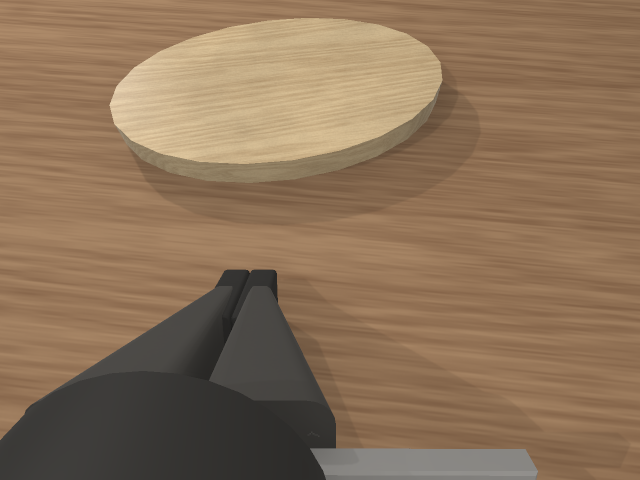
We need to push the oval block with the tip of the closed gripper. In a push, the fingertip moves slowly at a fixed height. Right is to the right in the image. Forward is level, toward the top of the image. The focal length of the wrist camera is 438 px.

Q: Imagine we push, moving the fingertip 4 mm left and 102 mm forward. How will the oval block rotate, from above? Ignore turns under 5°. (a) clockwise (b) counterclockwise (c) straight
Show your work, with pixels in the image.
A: The push goes from [251, 288] to [258, 86].
In the image, it goes mostly up.
The center of mass is at [280, 94].
The push's line passes left of the center of mass.
Pushing up, left of the center of mass, turns it clockwise.
Answer: a
